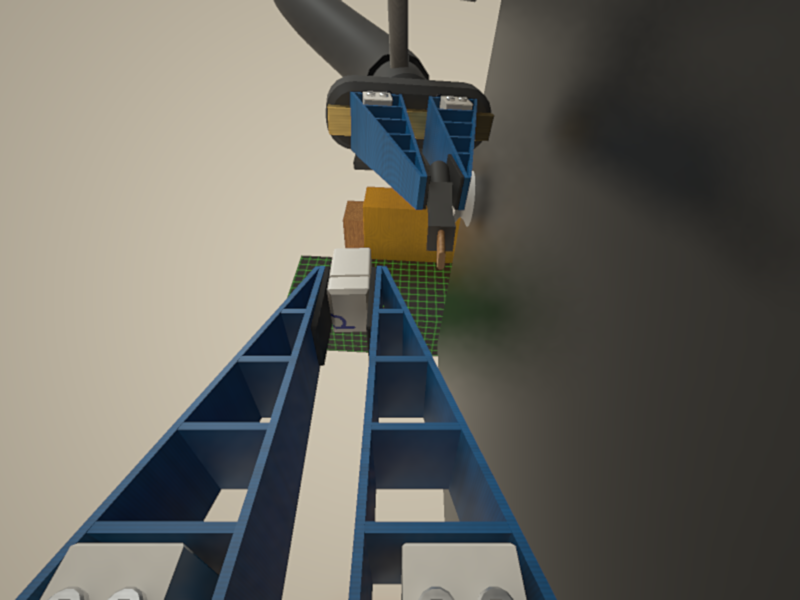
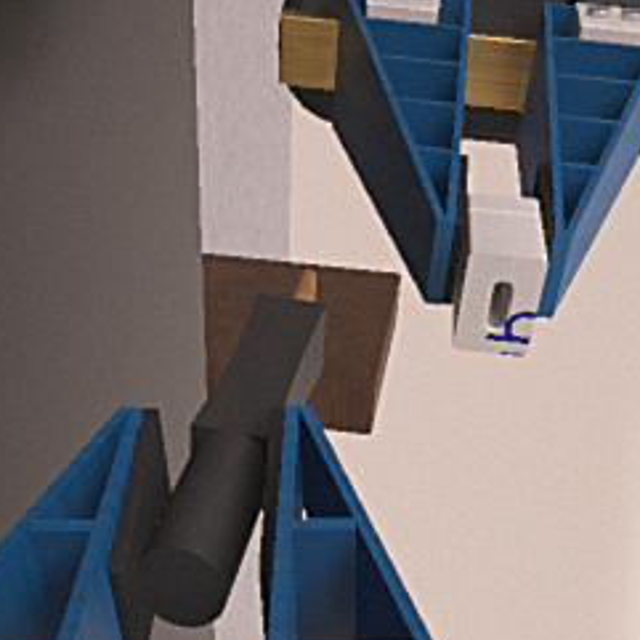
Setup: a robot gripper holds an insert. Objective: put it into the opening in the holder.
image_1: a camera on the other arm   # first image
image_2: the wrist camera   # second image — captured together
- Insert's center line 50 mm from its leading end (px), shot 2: (234, 461)

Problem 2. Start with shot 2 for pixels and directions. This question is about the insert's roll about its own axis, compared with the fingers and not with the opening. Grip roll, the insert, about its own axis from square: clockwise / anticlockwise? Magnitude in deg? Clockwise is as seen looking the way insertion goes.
Clockwise, 4.9°
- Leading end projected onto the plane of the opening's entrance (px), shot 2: (309, 282)
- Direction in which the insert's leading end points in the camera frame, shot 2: [0.19, -0.61, 0.77]
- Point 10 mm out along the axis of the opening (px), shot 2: (501, 337)
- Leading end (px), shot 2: (307, 291)
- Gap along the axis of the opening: 3.2 mm
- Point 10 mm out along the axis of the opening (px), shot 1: (355, 254)

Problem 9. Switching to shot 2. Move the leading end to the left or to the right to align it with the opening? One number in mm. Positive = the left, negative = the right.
-33.2
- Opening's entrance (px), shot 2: (498, 306)

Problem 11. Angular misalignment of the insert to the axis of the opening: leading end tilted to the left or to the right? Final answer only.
Right

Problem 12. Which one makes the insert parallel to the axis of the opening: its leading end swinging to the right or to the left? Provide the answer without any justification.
Left
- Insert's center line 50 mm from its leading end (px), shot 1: (439, 195)
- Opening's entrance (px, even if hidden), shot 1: (354, 270)

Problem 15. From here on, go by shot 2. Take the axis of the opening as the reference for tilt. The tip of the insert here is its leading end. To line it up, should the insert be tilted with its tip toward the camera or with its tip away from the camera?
Tilt it 3.6° with its tip toward the camera.
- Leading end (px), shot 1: (441, 261)

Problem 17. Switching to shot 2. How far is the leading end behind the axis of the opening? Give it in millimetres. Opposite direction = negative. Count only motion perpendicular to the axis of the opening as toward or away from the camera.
-3.3

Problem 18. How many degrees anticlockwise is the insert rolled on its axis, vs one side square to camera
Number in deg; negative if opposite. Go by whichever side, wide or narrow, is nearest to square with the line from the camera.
17.5
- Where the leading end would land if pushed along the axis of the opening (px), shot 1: (442, 266)
